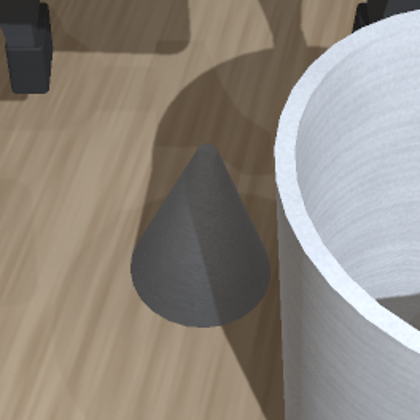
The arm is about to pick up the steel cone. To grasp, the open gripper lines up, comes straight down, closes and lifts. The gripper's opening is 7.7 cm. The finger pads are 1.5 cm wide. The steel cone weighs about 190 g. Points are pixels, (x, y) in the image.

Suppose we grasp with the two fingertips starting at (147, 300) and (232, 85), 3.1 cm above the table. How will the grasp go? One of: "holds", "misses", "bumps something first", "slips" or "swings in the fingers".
holds
